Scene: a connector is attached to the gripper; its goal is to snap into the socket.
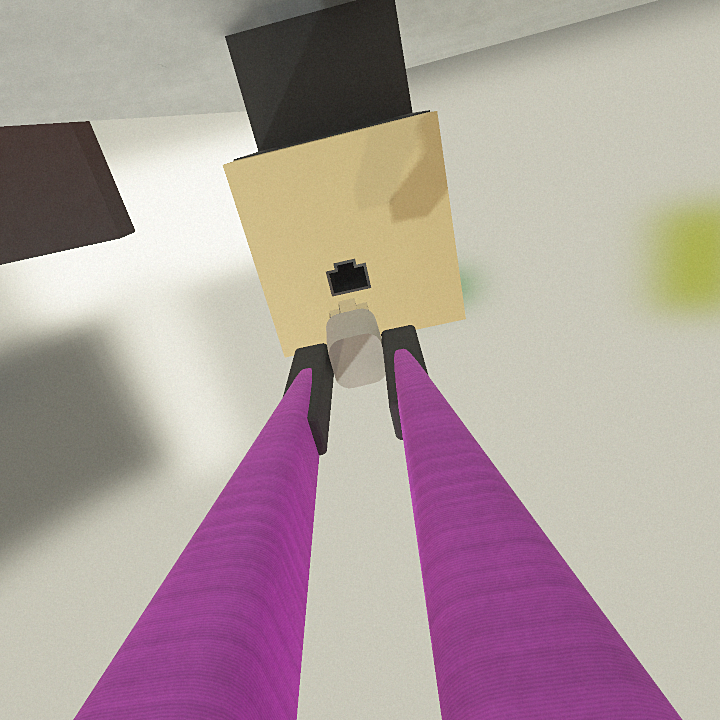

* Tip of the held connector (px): (350, 316)
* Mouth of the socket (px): (348, 279)
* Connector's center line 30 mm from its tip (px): (357, 357)
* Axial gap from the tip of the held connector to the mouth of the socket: 27 mm
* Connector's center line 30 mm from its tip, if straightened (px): (350, 358)
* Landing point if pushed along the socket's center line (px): (350, 289)

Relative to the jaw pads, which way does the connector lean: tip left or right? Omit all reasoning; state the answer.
Left

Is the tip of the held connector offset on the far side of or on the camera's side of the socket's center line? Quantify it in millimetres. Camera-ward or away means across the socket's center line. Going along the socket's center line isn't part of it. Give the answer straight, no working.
Far side, 3 mm

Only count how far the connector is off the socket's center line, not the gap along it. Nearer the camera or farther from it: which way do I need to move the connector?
Nearer the camera.

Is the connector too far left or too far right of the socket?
right

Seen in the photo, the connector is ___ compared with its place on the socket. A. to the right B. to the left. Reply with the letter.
A

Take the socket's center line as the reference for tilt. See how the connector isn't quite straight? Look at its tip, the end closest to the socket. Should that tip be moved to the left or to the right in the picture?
Right

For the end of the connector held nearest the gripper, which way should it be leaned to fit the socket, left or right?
left
